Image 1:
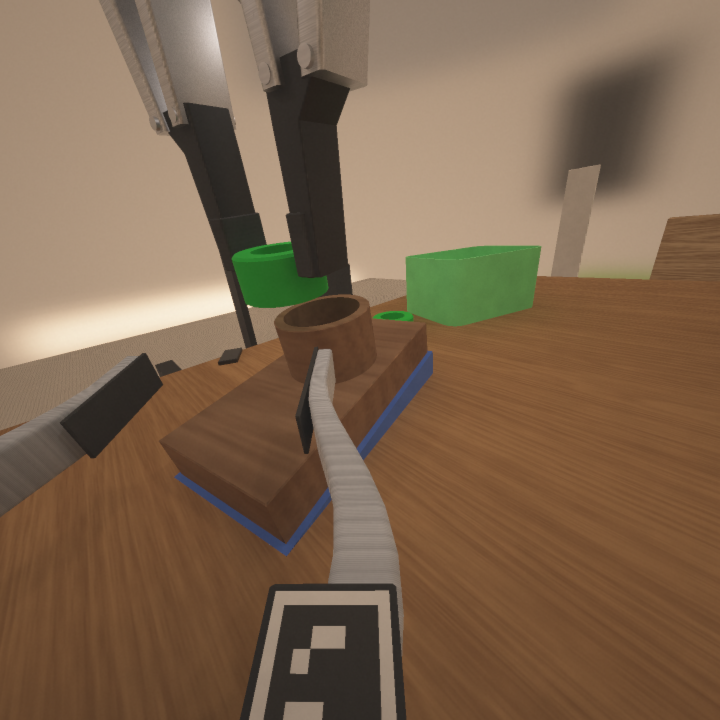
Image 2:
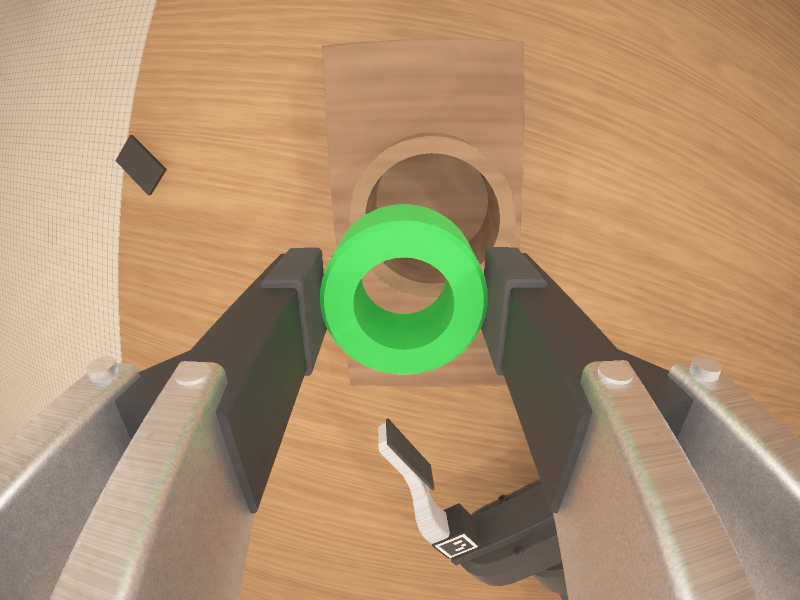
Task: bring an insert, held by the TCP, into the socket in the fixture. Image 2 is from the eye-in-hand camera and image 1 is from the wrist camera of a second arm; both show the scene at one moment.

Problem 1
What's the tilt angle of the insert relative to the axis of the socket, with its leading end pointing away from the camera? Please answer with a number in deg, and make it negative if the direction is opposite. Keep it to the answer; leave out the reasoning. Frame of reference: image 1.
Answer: 2
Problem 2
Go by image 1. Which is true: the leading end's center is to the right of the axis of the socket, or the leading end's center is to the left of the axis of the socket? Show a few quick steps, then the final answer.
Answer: Leading end at (287,292), socket at (321,310)
Gap along the axis ≈ 13.1 mm
Pushed straight in, it lands at (294,318)
Its miss has a component of 28.0 px to the left
Scale that way ≈ 2.0 px/mm
Offset = 28.0 / 2.0 = 14.0 mm
Answer: left
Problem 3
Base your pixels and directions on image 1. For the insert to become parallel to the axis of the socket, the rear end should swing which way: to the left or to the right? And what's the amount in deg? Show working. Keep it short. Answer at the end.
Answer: Leading end at (287,292)
10 mm back along its center line: (282,271)
If it were straight, that would be at (281,271)
The difference has a component of 1.2 px to the right
At about 2.22 px/mm, that's 1.2 / 2.22 = 0.5 mm
Its rear end leans asin(0.5 / 10) = 3° that way, so its leading end points to the left
Answer: 3° left
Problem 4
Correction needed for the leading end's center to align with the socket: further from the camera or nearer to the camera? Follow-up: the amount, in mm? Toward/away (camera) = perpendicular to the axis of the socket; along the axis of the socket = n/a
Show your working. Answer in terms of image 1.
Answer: Image 1: leading end at (287,292), socket at (321,310)
Image 2: leading end at (403,275), socket at (432,220)
Let g be the gap along the axis, d the offset away from image 1's camera, and s the offset to the right in image 1
s ≈ -14.0 mm
In image 1 it looks 11.4 mm out along the axis: 0.95 g + 0.32 d + 0.02 s = 11.4
In image 2 it looks 14.5 mm out along the axis: 0.24 g - 0.69 d - 0.68 s = 14.5
Solving: g = 13.2 mm, d = -2.6 mm
Answer: 2.6 mm further
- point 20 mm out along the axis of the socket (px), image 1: (312,271)
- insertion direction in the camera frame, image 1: [0.16, 0.86, 0.49]
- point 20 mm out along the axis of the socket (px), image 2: (433,240)
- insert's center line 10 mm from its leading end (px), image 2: (403,289)
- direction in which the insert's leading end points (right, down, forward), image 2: [0.01, -0.40, 0.92]
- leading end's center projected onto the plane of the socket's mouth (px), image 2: (406,259)
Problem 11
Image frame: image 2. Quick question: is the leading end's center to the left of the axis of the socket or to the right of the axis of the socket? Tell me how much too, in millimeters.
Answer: 6.8 mm left
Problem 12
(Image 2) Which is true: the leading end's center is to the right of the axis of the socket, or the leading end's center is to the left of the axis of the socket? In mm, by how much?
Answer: 6.8 mm left
